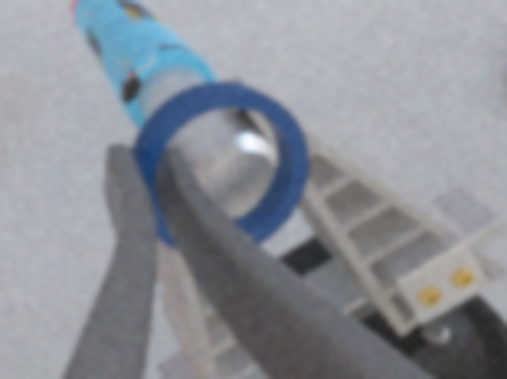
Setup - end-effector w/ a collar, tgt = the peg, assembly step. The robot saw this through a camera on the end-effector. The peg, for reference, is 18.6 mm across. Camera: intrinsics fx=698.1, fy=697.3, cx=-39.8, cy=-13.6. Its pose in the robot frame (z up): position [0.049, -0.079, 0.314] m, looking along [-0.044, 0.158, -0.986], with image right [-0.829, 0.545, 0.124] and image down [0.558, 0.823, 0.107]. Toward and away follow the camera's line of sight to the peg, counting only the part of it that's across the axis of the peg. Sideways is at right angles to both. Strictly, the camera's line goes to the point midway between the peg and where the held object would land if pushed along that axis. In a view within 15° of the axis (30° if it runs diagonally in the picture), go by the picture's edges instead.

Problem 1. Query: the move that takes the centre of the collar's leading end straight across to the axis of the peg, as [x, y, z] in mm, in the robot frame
[-3.3, 10.1, 0.6]
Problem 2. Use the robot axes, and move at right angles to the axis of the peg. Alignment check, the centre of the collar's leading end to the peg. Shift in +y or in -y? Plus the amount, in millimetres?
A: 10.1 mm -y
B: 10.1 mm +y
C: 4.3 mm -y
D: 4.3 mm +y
B
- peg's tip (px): (241, 182)
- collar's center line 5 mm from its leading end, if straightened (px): (220, 176)
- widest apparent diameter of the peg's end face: 74 px
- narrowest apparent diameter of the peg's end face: 66 px
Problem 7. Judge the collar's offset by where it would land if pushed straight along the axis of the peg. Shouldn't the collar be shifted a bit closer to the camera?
No
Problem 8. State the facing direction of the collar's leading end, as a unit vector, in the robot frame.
[-0.05, -0.08, -1.00]
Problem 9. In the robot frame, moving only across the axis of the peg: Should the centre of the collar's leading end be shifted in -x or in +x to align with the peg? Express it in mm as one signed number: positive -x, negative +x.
3.3
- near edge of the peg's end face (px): (221, 156)
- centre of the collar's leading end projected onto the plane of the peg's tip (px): (202, 151)
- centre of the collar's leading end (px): (211, 164)
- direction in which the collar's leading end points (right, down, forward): [-0.13, -0.20, 0.97]
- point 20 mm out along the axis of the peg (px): (285, 237)
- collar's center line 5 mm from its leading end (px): (224, 176)
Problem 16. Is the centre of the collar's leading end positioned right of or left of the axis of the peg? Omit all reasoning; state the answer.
left
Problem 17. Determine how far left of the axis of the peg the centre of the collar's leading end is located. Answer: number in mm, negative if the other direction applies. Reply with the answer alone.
2.4
